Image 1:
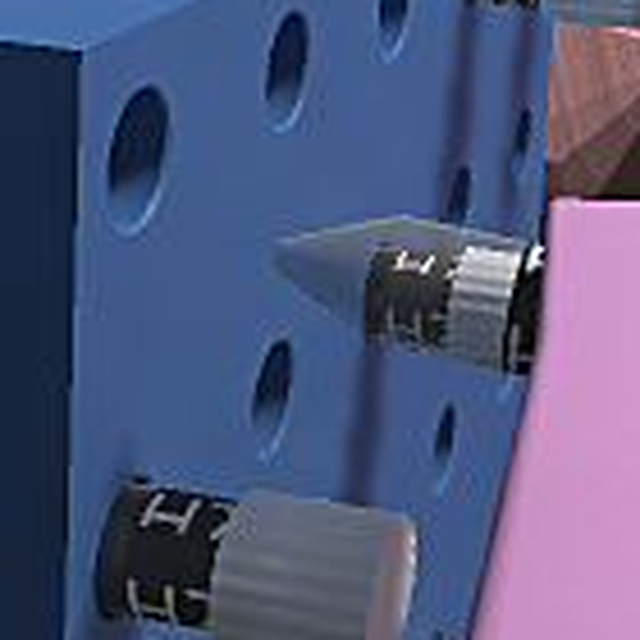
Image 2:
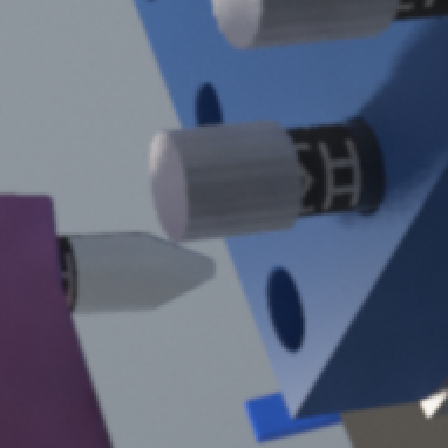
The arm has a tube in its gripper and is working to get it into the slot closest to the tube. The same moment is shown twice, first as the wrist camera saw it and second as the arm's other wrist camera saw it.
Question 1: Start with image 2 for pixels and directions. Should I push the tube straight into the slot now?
No. Swing the tube's rear end 4 degrees toward the bottom of the picture and 3 degrees further from the camera, pivoting on its tip. Shift the tube 6.9 mm toward the bottom of the picture and 5.4 mm further from the camera. Then push it straight in.
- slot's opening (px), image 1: [139, 159]
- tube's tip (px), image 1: [279, 255]
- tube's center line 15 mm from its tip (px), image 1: [444, 290]
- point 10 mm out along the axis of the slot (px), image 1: [248, 174]
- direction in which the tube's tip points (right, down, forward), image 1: [-0.97, -0.18, 0.18]
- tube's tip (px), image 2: [212, 268]
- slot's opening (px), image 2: [285, 308]
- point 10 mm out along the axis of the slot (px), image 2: [219, 317]
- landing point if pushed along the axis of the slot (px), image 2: [290, 258]
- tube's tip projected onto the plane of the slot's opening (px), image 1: [154, 236]
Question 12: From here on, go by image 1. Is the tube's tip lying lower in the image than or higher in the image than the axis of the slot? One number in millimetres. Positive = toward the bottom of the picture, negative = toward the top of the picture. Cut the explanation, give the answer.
6.4
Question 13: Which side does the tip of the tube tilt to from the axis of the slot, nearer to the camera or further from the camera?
nearer
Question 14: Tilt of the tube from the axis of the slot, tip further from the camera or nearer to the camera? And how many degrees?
4 degrees nearer
